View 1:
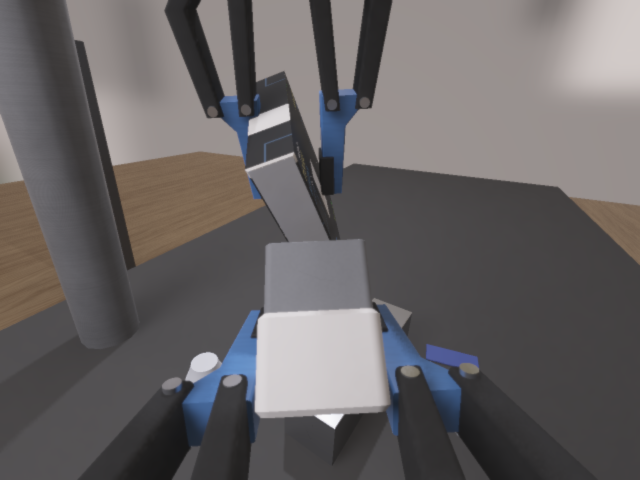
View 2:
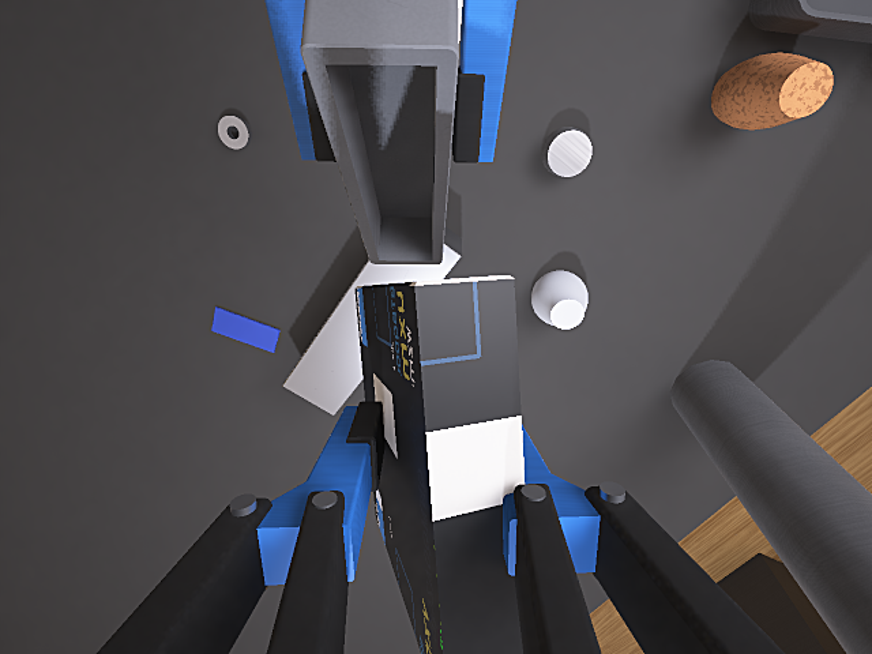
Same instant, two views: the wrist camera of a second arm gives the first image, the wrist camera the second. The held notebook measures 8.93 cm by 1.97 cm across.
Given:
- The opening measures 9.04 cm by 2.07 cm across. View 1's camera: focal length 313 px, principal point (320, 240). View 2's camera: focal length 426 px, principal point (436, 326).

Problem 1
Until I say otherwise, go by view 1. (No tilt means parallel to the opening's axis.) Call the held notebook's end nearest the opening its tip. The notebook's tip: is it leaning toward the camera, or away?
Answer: toward
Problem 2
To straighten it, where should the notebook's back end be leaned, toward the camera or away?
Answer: It should be leaned toward the camera.
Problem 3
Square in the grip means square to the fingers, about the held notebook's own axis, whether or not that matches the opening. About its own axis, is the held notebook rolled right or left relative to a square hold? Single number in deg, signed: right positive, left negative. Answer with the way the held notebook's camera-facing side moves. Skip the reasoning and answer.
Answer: -16
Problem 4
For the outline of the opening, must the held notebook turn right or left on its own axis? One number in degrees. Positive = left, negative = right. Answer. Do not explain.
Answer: -16
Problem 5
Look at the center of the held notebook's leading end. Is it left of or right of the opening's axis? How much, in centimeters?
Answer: Left, 0.31 cm
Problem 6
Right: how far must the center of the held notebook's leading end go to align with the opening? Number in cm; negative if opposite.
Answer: 0.31
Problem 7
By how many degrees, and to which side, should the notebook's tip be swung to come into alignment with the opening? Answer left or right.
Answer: 4 degrees, left
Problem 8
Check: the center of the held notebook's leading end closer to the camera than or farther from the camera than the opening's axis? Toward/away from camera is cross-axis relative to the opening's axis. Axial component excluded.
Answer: Farther
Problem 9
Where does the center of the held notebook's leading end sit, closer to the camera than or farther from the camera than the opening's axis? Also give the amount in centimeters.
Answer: Farther, 0.45 cm
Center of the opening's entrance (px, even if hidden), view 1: (317, 287)
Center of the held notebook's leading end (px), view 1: (308, 240)
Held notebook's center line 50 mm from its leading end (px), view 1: (300, 179)
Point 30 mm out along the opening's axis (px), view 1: (314, 224)
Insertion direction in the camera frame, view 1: [0.05, 0.91, -0.41]
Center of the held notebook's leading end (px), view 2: (408, 282)
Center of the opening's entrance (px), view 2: (397, 197)
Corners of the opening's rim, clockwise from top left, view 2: (324, 64), (437, 65), (432, 260), (379, 260)
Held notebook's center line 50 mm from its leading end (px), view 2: (421, 451)
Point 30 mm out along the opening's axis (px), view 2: (395, 296)
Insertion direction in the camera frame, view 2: [0.00, -0.97, 0.25]
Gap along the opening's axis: 2.42 cm
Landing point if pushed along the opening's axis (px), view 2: (409, 206)
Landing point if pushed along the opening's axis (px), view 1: (310, 290)
